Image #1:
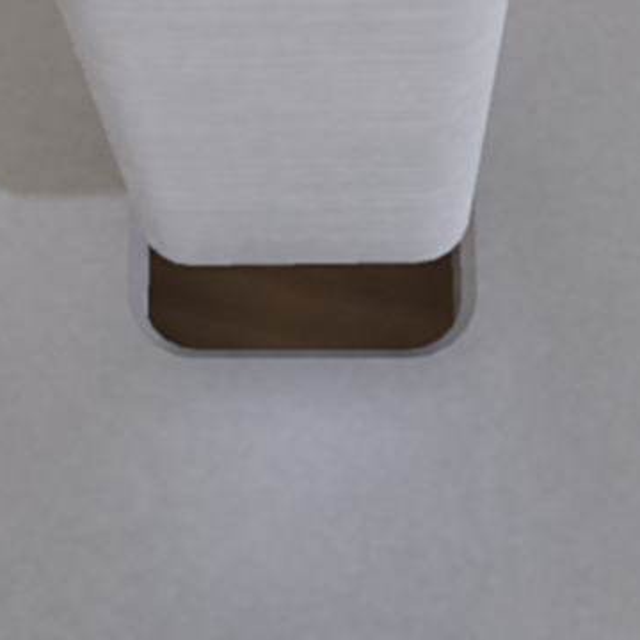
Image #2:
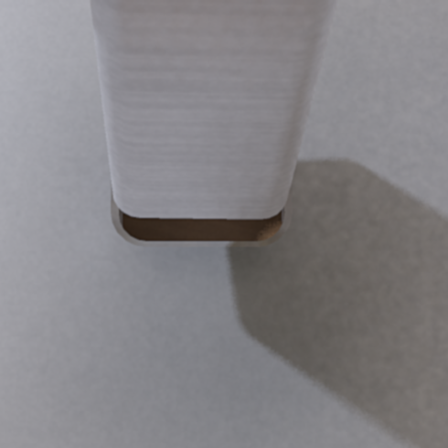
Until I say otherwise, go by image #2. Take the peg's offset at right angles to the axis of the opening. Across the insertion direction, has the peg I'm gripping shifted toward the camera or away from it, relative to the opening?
It has shifted toward the camera.

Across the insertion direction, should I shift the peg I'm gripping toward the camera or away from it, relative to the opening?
I should shift it away from the camera.

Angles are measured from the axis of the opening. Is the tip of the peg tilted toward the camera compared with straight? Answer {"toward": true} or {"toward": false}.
{"toward": true}

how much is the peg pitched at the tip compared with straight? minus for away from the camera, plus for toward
+8°

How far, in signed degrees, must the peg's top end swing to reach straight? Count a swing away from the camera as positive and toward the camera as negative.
-8°

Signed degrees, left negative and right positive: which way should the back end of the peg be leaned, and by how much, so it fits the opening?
-3°
